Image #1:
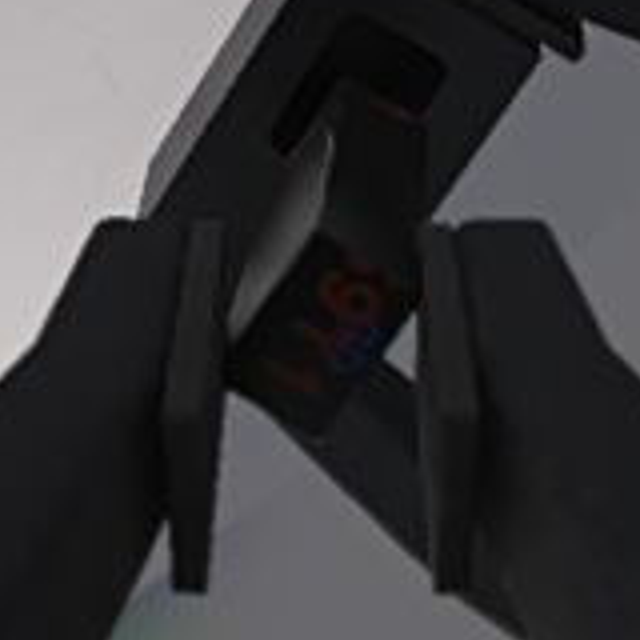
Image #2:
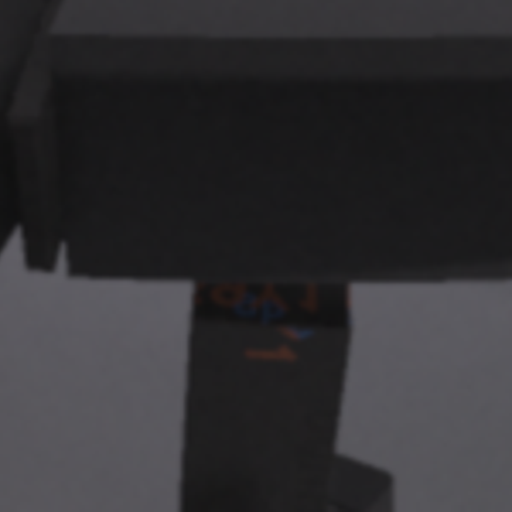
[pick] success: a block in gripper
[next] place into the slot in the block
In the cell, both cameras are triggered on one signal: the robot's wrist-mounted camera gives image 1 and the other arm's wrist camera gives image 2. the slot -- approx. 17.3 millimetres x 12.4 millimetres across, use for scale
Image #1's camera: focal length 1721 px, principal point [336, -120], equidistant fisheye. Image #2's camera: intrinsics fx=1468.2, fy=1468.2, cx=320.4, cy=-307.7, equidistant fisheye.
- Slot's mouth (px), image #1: [357, 104]
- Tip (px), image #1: [346, 159]
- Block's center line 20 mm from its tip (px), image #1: [335, 227]
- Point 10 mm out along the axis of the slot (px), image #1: [358, 145]
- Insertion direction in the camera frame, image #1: [0.00, -0.27, 0.96]
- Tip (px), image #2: [272, 291]
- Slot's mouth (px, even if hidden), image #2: [247, 203]
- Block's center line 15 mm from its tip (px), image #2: [260, 407]
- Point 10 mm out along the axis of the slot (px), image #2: [250, 297]
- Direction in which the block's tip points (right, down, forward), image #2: [0.09, -0.96, -0.28]
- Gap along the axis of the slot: 9 mm
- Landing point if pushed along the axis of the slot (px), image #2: [271, 203]
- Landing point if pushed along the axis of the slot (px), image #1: [346, 120]
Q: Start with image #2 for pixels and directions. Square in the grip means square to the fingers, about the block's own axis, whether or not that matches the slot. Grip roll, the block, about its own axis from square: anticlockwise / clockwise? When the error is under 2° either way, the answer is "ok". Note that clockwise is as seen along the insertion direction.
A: Clockwise
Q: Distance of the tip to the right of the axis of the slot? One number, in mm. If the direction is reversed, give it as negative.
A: 2
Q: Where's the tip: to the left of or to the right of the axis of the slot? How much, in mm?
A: 2 mm right
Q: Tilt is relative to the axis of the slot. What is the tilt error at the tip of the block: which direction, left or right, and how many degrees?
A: Right, 5.0°
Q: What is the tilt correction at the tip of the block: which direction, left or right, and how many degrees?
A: Left, 5.0°
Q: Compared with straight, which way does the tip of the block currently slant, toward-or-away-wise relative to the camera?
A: Toward the camera
